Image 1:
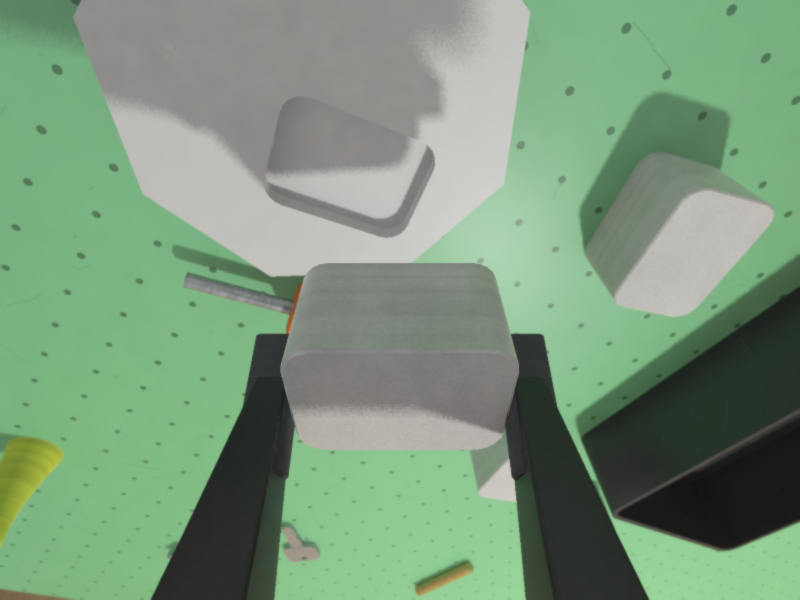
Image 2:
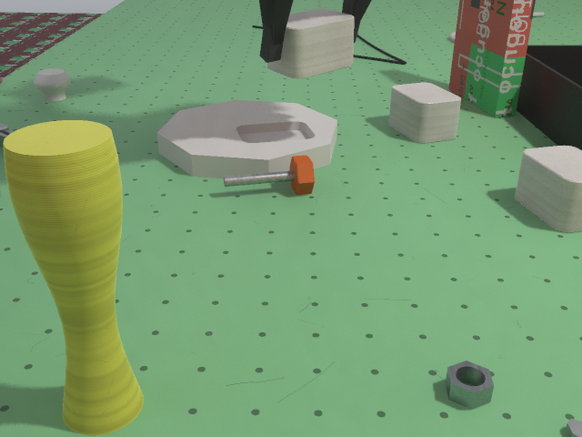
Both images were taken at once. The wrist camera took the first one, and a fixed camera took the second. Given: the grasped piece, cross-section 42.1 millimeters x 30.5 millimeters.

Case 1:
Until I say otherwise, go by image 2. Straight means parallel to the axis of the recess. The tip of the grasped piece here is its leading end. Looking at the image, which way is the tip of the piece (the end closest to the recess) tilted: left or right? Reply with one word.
right

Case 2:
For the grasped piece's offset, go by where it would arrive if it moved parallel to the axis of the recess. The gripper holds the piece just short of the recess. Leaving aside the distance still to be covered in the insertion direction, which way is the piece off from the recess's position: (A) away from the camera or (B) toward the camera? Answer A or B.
B

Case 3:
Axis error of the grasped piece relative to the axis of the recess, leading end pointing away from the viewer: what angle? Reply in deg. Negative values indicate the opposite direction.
2.5

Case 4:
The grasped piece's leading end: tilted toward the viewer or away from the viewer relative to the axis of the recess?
away

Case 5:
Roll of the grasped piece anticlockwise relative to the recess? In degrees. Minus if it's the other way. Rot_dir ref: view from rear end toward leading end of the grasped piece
22.5

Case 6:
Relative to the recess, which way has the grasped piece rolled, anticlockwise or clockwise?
anticlockwise

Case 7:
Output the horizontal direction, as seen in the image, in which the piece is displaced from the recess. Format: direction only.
right

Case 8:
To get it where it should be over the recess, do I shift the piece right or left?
left
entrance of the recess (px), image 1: [349, 174]
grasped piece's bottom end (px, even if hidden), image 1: [400, 315]
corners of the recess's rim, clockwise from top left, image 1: [284, 87], [443, 150], [399, 243], [258, 198]
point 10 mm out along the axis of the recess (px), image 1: [347, 190]
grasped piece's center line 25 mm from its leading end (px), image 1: [399, 403]
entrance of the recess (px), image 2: [275, 131]
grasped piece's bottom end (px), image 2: [310, 66]
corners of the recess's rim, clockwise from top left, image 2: [234, 125], [303, 120], [317, 138], [243, 143]
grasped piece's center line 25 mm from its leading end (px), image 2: [309, 19]
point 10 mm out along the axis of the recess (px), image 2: [275, 115]
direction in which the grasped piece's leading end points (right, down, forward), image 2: [0.03, 0.87, 0.50]
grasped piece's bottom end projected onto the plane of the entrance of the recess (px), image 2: [308, 136]
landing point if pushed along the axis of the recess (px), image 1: [392, 226]
